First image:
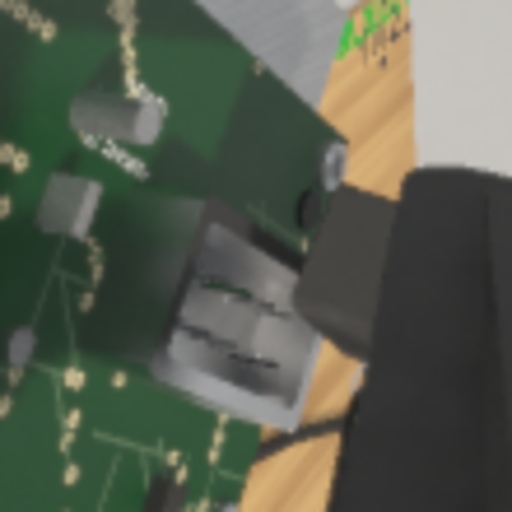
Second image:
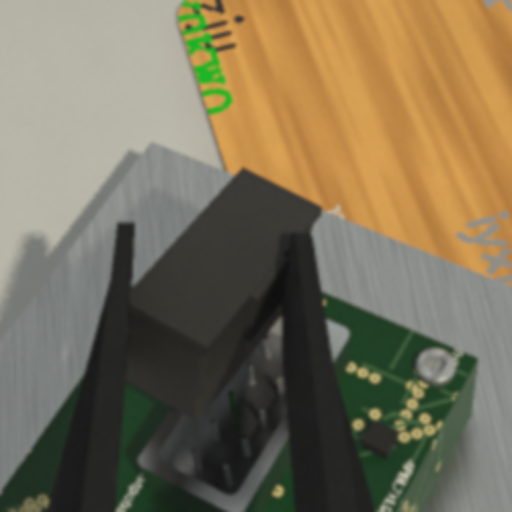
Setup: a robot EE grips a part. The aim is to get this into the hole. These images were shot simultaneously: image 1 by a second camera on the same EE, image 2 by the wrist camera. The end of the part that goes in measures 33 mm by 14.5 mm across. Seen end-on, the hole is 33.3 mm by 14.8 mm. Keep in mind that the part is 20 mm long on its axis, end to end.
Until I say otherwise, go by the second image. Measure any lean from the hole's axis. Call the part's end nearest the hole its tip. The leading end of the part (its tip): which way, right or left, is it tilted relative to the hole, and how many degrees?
Left, 12°
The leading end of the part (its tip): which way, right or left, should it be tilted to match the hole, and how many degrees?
Right, 12°
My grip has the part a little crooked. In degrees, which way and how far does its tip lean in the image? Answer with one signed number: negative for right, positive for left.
12°
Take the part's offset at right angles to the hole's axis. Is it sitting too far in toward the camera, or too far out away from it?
Too far out away from it
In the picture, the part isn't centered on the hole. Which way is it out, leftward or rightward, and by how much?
Leftward, 3.3 mm
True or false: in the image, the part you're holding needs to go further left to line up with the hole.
False
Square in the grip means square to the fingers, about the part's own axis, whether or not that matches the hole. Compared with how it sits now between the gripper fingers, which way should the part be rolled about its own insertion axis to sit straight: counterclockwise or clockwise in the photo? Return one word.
counterclockwise
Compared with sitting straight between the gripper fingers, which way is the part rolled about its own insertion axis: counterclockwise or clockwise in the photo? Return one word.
clockwise
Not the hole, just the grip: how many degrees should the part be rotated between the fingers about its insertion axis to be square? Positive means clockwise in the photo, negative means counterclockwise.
-31°
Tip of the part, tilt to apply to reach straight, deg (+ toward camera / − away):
-5°
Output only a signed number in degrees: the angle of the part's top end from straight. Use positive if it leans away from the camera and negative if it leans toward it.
5
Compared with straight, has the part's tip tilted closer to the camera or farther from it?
Closer to the camera.
